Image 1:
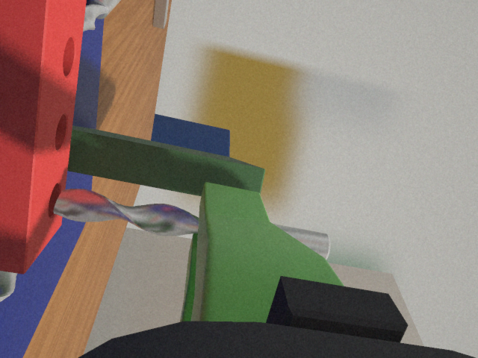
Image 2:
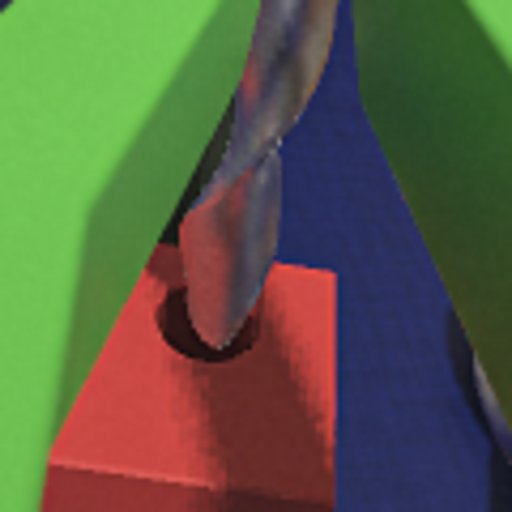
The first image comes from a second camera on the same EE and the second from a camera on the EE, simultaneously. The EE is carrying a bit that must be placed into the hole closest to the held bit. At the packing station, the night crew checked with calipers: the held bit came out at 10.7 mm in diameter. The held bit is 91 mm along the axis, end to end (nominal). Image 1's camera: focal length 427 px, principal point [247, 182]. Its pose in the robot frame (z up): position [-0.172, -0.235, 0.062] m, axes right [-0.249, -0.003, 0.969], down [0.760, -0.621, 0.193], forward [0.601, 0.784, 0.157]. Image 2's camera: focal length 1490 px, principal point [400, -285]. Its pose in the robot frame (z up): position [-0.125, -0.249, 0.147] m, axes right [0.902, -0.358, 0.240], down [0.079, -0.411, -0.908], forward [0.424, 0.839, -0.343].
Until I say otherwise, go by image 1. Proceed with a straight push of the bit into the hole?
Yes. It's lined up and straight, so guide it straight in.
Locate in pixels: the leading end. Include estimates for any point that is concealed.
[59, 201]
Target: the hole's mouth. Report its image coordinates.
[54, 200]
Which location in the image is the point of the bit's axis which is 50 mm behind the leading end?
[212, 228]
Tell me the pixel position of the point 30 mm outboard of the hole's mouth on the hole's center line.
[149, 217]
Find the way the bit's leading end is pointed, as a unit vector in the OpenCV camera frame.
[-0.97, -0.19, -0.16]
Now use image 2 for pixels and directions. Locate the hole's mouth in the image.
[207, 320]
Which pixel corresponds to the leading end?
[209, 311]
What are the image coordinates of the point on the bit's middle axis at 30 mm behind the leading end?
[266, 87]
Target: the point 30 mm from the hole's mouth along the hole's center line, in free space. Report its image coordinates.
[264, 96]
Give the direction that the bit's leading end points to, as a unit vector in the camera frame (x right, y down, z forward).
[-0.24, 0.91, 0.34]
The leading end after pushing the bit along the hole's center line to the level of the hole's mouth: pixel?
[207, 321]
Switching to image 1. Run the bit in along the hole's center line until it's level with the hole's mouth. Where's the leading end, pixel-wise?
[54, 200]
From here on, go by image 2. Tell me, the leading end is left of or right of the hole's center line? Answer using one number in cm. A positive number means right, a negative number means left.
0.0
